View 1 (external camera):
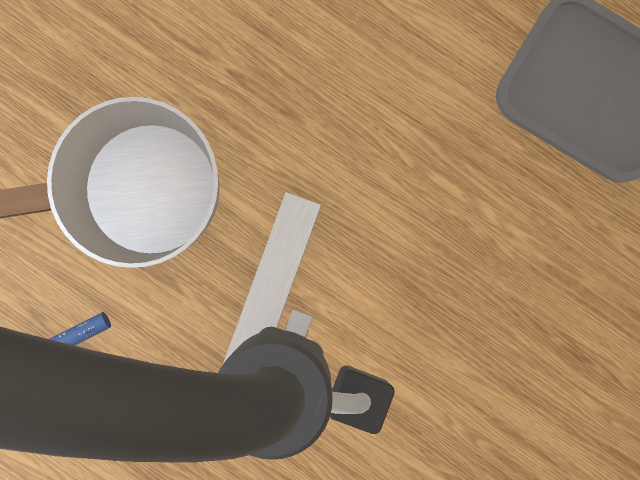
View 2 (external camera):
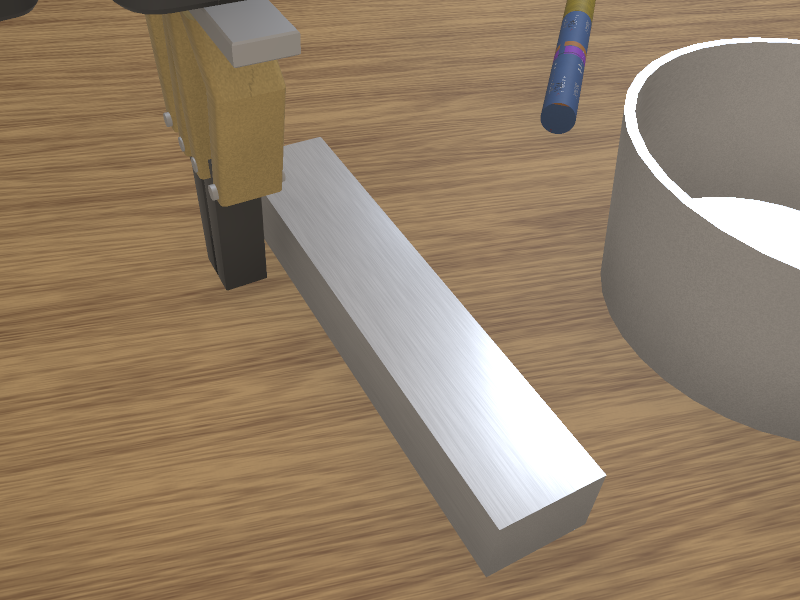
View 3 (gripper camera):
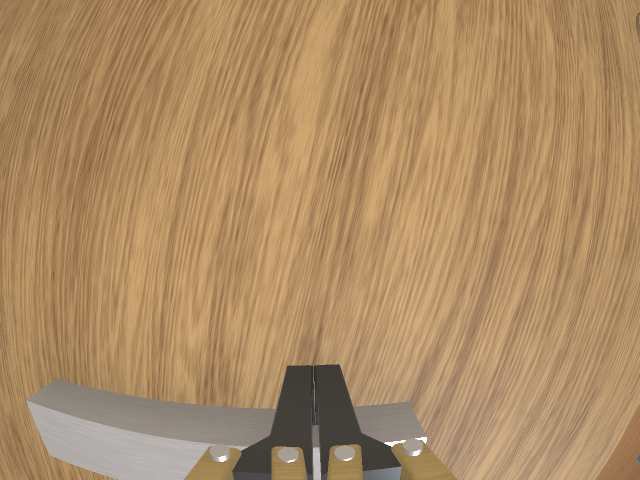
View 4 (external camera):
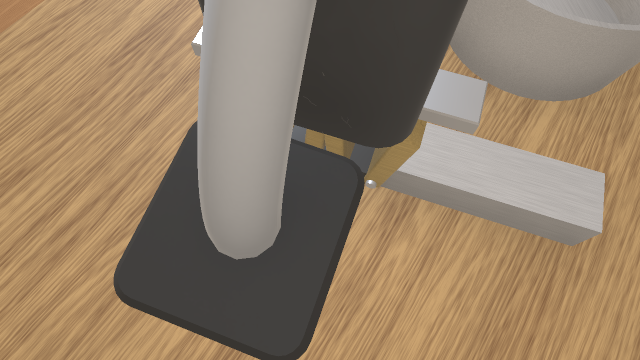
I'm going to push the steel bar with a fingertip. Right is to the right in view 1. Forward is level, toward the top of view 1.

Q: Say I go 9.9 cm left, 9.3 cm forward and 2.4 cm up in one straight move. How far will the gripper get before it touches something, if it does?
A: About 1.2 cm
